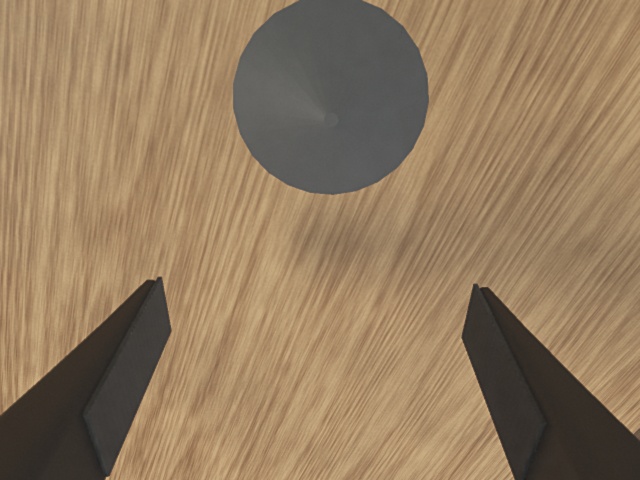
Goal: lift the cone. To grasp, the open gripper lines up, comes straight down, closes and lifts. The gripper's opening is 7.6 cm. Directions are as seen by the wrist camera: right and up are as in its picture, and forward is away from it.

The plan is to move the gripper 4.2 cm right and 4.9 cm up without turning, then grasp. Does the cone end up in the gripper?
No.

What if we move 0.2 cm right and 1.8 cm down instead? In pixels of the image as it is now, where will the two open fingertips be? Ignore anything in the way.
(174, 377) and (473, 383)
